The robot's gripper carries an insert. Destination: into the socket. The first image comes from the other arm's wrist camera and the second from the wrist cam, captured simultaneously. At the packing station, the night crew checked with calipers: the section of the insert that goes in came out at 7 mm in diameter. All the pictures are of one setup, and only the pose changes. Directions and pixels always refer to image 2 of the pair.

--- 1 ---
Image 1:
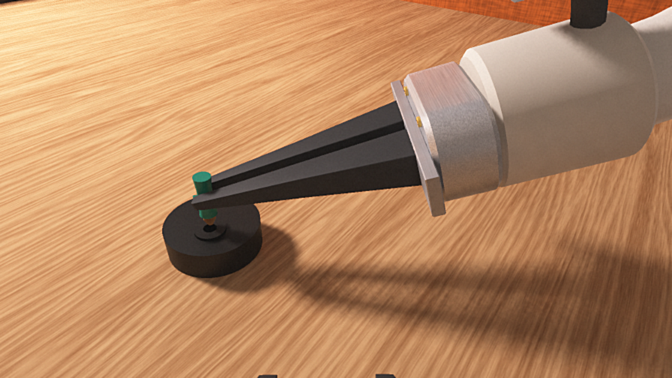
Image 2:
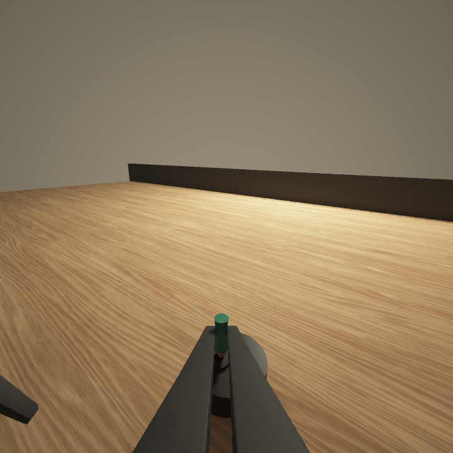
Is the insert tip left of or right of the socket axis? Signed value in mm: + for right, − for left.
2.2
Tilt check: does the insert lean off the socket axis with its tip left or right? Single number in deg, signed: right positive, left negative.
0

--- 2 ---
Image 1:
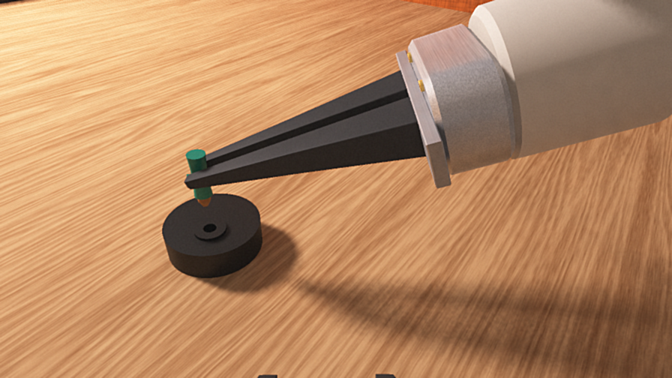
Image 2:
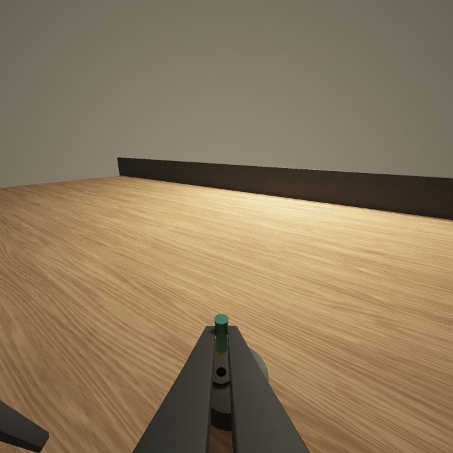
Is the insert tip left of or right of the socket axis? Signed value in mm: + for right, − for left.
0.0
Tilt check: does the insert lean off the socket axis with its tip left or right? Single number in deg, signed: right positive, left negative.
0

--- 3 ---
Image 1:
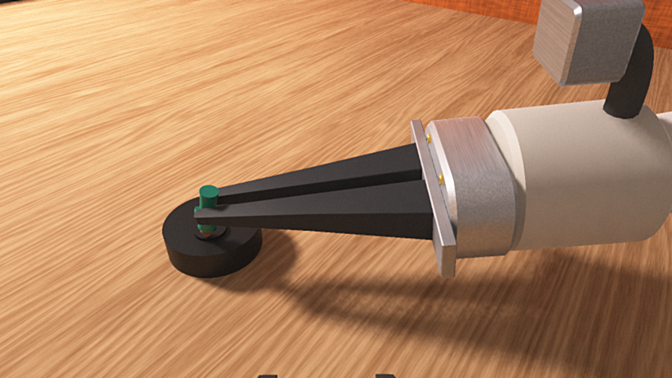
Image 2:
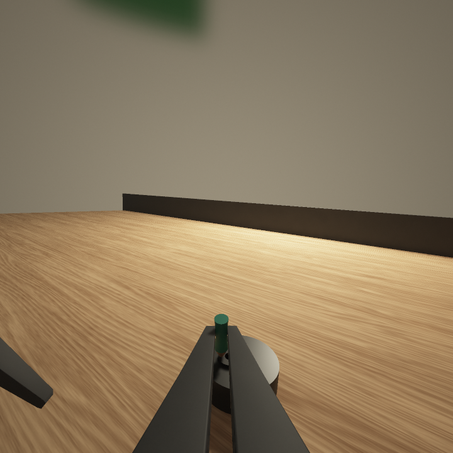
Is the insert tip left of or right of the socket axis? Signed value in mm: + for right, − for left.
-6.5
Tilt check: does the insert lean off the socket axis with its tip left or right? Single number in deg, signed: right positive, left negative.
2

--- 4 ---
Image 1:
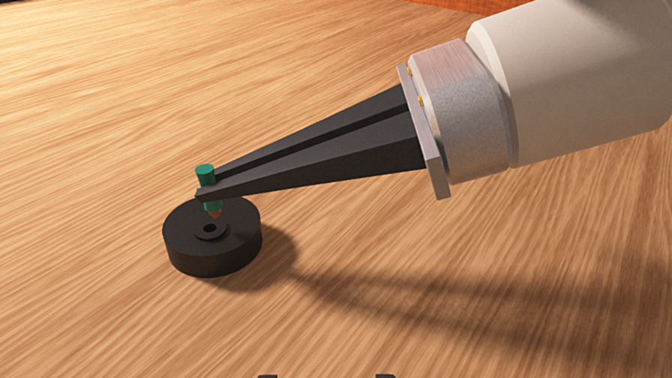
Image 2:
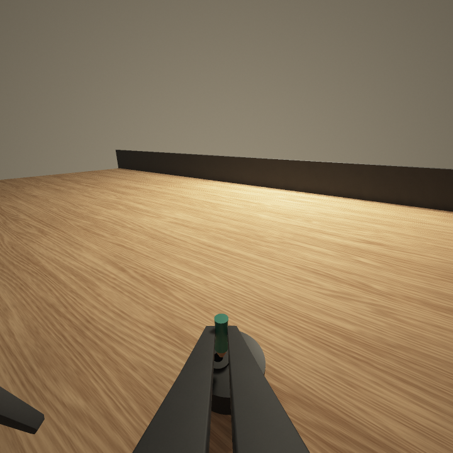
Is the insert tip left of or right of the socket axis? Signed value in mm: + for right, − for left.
2.6
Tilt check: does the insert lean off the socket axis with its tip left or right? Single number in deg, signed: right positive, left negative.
0

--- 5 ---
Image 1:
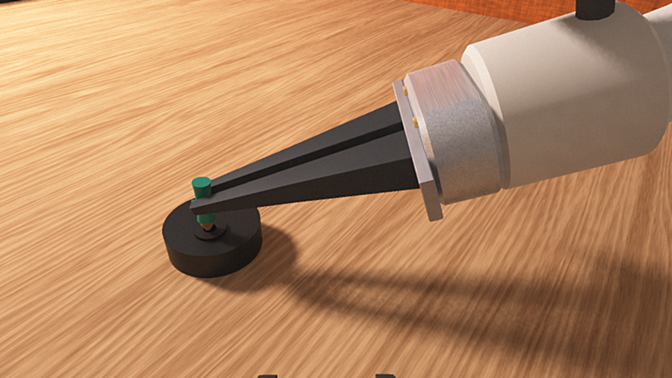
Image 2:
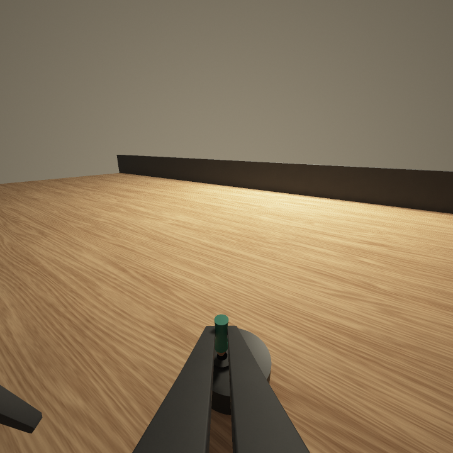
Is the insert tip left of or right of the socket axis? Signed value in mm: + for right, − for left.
-0.7
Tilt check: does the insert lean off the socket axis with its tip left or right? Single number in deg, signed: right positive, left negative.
0

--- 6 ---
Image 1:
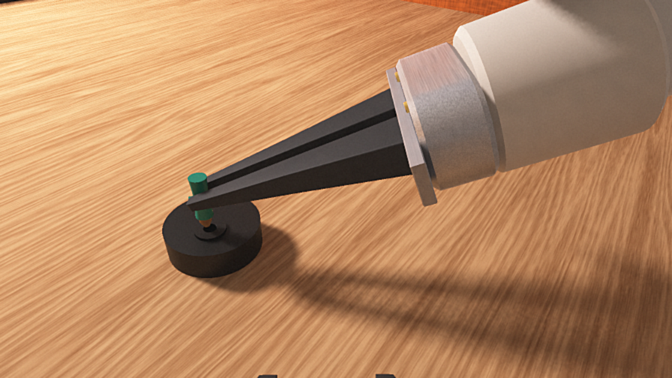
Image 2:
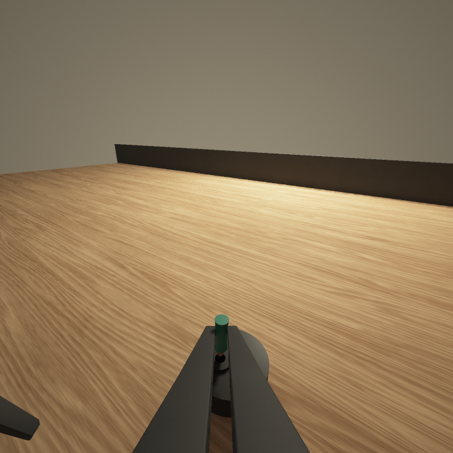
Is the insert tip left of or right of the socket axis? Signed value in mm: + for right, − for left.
0.1
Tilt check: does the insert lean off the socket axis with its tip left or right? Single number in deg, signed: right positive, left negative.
-2
